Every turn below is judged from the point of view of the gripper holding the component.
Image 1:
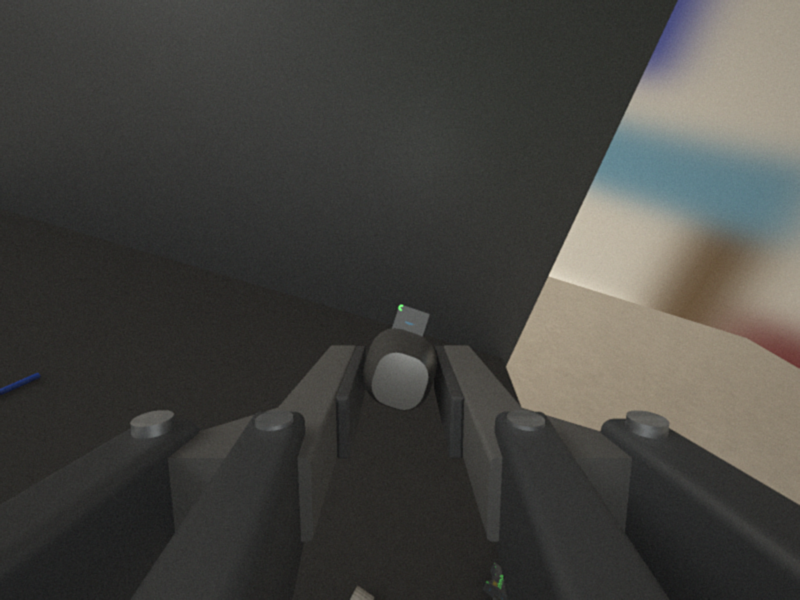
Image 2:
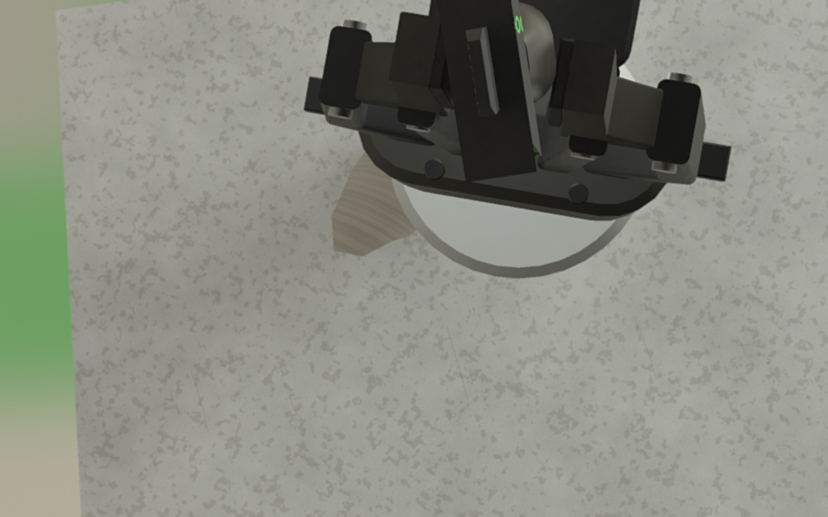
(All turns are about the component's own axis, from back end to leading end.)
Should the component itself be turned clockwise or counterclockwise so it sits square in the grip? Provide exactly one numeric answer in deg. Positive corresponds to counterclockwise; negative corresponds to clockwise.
+18
